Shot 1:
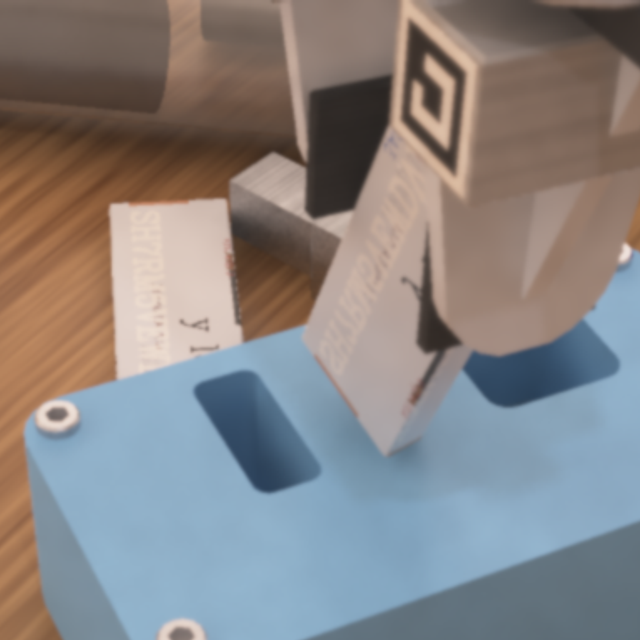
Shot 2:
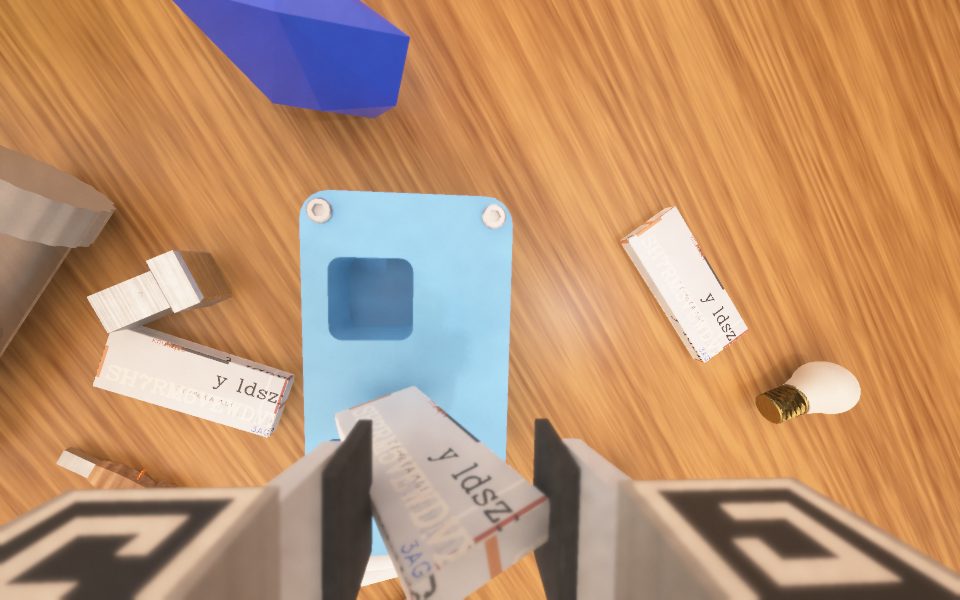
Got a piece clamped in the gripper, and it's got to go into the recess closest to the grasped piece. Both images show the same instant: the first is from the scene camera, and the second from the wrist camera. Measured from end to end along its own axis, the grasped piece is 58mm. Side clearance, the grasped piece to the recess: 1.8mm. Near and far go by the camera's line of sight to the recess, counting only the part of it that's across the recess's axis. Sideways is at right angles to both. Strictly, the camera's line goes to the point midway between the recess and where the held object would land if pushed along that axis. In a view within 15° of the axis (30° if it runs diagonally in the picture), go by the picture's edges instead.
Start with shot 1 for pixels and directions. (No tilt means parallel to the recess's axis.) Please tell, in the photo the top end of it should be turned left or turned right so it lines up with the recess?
left
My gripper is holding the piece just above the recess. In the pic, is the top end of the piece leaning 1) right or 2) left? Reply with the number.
1
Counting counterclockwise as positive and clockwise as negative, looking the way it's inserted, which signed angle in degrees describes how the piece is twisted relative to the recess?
11.2°
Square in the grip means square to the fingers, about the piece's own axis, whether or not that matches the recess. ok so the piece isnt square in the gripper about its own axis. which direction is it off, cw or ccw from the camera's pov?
ccw
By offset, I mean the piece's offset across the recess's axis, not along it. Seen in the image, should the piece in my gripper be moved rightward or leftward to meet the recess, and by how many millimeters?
Leftward, 14.9 mm
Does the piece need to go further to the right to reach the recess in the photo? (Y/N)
N
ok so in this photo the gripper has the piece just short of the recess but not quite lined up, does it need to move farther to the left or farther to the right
farther to the left
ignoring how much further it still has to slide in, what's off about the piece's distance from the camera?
it's too far
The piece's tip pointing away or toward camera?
away
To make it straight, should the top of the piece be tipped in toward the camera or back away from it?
It should be tipped 21.8 degrees back away from the camera.
